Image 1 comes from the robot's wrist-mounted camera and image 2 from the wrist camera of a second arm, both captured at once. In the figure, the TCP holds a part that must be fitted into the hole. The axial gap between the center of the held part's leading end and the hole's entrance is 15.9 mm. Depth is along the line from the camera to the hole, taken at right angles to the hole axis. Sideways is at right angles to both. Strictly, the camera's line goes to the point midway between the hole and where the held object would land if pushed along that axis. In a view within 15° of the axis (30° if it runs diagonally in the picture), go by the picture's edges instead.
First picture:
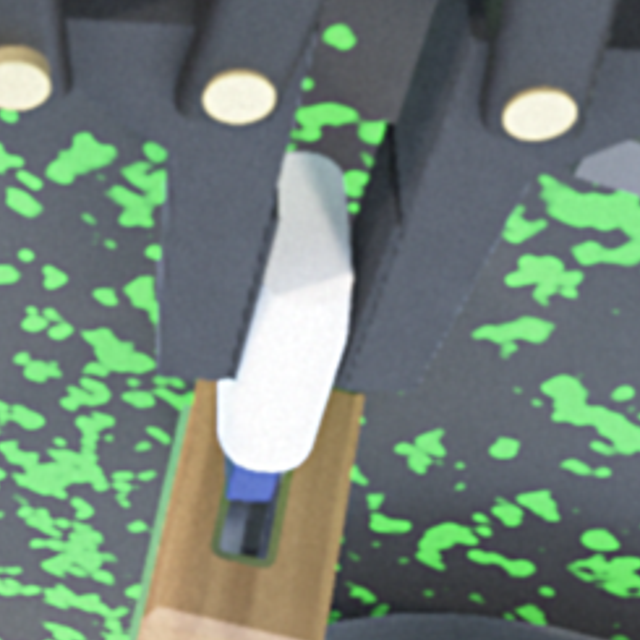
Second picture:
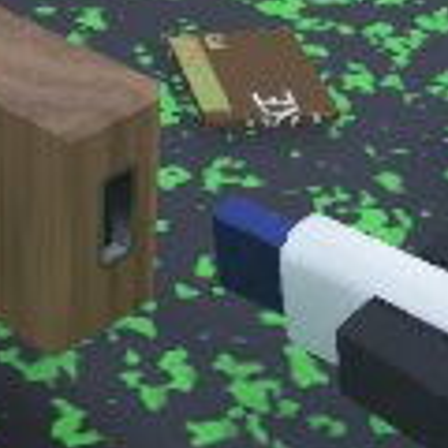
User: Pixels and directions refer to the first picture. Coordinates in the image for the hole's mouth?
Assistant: (252, 505)
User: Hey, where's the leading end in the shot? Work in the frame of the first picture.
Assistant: (246, 448)
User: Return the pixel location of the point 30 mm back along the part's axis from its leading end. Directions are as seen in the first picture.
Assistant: (290, 279)
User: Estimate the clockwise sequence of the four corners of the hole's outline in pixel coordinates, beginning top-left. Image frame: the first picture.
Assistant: (239, 451), (285, 462), (266, 561), (219, 550)
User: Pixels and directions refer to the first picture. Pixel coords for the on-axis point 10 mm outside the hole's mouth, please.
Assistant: (267, 460)
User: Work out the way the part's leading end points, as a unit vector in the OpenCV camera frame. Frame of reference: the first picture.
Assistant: [0.00, 0.51, 0.86]
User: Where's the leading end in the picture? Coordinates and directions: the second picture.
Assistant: (225, 240)
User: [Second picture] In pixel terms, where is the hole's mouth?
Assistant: (117, 216)
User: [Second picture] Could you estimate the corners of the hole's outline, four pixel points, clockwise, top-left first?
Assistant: (105, 182), (132, 167), (129, 248), (102, 264)
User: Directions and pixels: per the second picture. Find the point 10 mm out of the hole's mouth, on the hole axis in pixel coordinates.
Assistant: (175, 247)
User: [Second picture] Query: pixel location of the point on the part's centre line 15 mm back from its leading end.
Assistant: (323, 287)
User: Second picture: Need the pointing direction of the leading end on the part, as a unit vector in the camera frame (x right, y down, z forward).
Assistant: [-0.70, -0.32, 0.64]
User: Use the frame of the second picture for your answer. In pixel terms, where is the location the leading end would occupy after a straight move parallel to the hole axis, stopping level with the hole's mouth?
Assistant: (131, 190)
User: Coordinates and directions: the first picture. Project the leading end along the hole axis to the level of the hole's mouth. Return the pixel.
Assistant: (225, 521)
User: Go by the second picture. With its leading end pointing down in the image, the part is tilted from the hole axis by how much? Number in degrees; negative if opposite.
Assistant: +2
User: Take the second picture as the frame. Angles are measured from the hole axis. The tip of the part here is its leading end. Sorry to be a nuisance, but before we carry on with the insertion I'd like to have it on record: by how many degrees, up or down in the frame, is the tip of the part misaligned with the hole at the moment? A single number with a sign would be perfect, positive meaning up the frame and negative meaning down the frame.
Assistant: -2°
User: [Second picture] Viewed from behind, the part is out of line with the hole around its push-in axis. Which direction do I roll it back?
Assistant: Clockwise
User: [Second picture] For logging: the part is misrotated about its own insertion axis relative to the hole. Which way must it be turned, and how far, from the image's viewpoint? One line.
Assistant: clockwise 11 degrees
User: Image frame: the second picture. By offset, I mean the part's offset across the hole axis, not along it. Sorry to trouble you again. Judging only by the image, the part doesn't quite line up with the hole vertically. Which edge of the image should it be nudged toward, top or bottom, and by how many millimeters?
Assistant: Bottom, 3.8 mm
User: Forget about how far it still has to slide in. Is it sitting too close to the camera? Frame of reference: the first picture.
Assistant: Yes
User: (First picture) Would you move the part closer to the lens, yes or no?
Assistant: No
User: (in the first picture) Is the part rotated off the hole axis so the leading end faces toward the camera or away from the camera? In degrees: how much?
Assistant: Away, 1°
